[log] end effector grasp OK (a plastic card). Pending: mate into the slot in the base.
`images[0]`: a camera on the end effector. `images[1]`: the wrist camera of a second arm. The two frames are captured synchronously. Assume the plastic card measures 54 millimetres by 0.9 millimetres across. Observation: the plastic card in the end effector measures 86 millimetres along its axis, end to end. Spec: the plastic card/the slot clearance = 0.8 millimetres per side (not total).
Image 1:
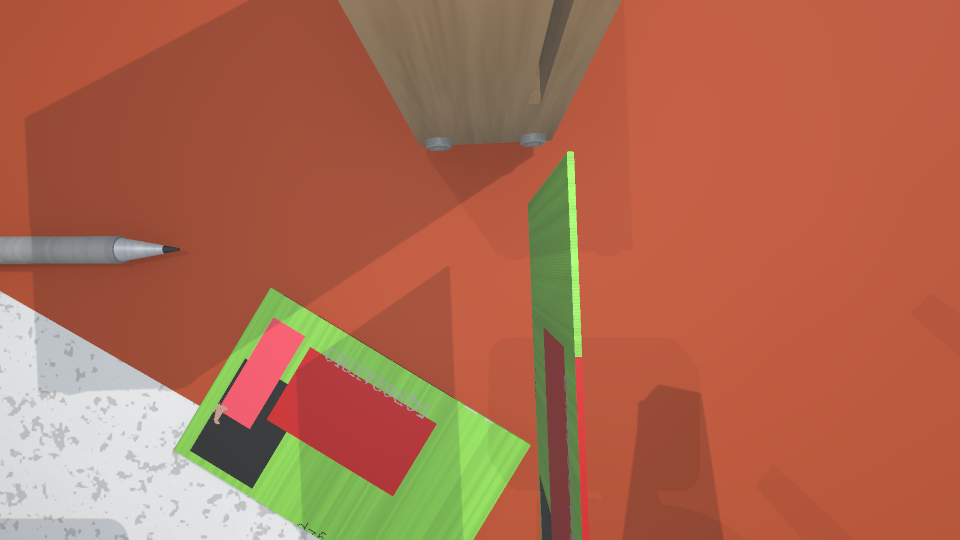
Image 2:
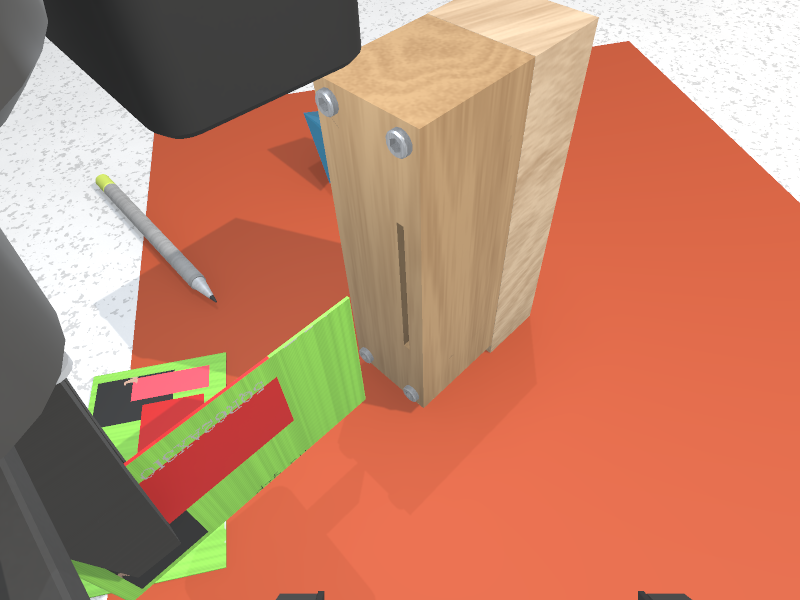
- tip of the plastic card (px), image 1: [543, 184]
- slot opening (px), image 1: [550, 47]
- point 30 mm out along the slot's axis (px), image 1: [558, 242]
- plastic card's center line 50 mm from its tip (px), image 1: [555, 467]
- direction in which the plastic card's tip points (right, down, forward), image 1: [-0.04, -1.00, -0.01]
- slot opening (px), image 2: [403, 293]
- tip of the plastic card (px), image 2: [357, 353]
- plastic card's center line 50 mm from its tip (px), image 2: [215, 470]
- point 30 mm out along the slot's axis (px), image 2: [326, 355]
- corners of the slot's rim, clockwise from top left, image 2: [396, 222], [403, 226], [409, 349], [403, 345]
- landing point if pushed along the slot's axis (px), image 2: [403, 316]
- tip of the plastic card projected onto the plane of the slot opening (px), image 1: [539, 75]

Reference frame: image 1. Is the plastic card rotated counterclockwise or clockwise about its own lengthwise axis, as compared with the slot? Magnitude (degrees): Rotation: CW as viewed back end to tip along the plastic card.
clockwise, 1 deg

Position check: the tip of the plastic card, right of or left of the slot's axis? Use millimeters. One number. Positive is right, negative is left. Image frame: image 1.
-2.0

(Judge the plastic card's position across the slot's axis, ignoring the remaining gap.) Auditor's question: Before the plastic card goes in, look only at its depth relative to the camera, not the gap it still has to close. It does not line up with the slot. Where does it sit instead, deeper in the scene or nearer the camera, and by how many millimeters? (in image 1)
Deeper in the scene, 11.2 mm

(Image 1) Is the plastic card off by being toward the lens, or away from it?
Away from the lens, 11.2 mm.

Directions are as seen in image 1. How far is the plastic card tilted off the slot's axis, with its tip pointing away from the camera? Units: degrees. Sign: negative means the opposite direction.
0

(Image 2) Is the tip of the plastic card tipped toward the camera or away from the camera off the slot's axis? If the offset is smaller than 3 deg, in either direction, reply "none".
none
